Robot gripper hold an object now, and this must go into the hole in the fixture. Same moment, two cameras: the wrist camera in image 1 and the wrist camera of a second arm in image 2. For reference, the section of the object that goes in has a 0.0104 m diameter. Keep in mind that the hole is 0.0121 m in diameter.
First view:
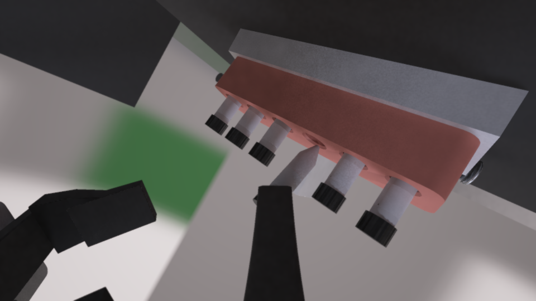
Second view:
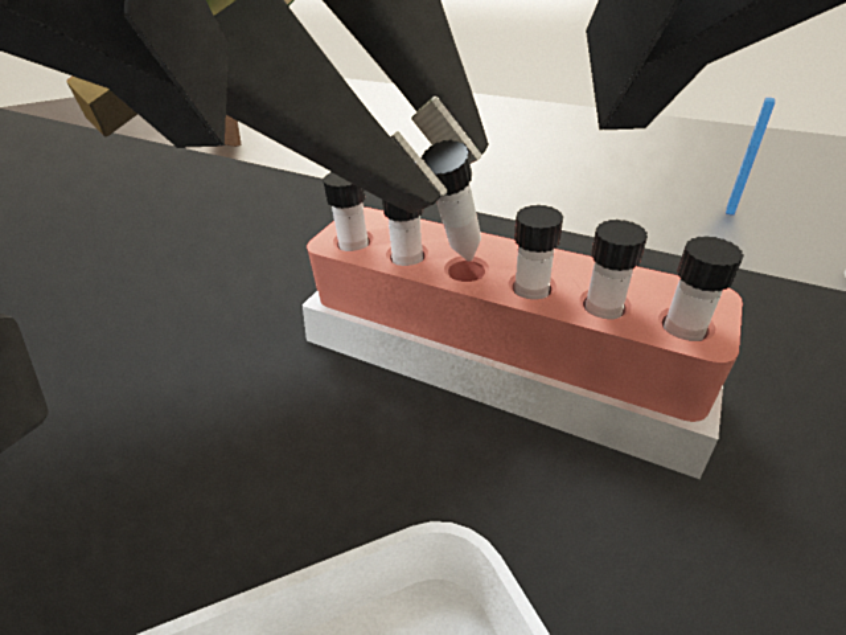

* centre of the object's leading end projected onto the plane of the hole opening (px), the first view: (318, 145)

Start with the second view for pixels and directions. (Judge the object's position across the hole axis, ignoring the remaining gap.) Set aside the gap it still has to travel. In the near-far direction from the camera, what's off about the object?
It's too far from the camera.

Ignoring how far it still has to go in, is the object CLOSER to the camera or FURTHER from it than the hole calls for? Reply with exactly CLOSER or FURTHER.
FURTHER
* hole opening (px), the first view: (314, 141)
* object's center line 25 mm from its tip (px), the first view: (287, 181)
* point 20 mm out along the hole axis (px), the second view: (466, 213)
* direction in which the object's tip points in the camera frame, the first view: [0.65, -0.67, 0.37]
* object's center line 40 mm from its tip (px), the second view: (445, 164)
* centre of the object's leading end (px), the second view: (469, 258)
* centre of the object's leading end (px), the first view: (317, 146)

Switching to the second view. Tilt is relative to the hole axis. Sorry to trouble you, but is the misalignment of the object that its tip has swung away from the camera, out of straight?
Yes

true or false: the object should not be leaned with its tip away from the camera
true
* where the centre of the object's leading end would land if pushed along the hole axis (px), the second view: (469, 259)
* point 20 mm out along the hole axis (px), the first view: (291, 173)
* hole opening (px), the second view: (466, 268)

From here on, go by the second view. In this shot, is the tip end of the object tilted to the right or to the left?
It's tilted to the right.

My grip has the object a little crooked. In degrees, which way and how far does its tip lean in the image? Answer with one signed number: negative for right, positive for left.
-9.5°
